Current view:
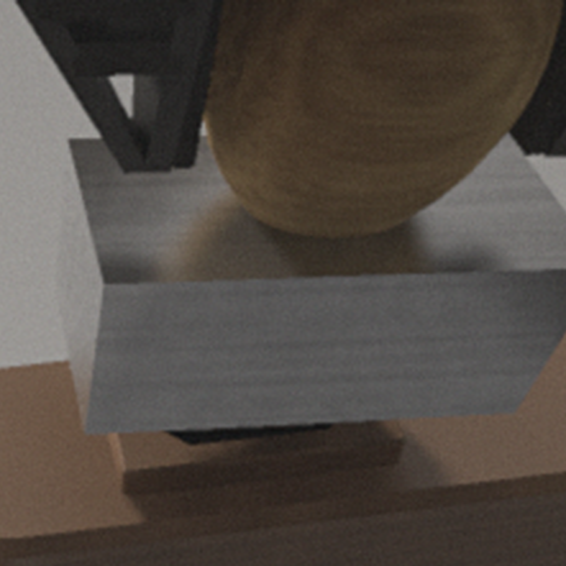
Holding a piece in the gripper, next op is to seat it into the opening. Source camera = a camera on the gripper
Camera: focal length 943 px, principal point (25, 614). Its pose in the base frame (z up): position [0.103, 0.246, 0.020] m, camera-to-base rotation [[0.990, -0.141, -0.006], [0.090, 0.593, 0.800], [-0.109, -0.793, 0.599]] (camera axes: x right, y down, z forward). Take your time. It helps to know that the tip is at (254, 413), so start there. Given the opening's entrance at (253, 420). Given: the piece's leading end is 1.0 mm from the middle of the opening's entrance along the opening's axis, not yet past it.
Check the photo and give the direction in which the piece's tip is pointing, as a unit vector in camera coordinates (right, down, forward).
[-0.04, 0.56, 0.82]
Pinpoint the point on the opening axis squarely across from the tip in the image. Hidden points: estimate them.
(254, 413)
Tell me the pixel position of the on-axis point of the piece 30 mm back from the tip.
(340, 151)
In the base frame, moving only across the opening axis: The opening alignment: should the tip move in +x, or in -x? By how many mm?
0.0 mm
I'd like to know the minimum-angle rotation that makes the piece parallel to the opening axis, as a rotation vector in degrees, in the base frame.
[-3, 0, -5]
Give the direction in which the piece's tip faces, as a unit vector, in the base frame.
[-0.13, 0.99, 0.05]
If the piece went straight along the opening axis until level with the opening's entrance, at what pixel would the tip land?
(253, 420)
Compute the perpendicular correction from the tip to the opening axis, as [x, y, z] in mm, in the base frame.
[0.0, 0.0, 0.0]
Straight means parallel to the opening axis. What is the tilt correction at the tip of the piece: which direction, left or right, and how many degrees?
Right, 6°
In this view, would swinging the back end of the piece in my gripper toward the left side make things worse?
No
